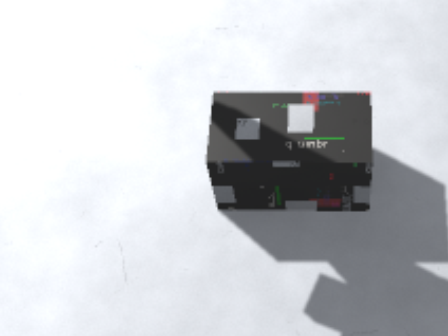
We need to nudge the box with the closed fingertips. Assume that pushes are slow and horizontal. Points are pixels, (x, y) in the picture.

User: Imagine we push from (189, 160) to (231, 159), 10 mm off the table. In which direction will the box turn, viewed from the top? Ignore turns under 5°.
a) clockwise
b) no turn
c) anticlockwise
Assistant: b
